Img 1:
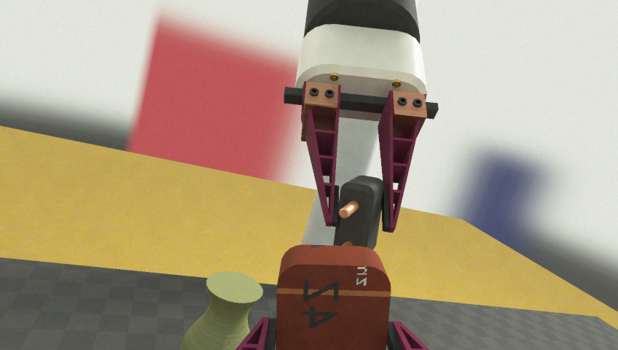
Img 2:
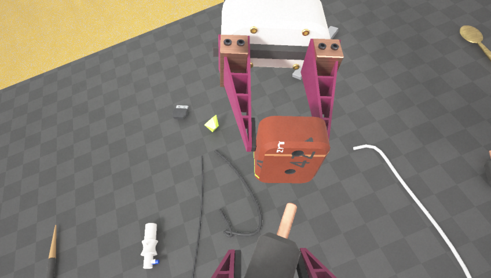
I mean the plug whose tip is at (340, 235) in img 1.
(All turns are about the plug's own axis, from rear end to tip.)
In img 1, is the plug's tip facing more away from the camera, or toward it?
toward
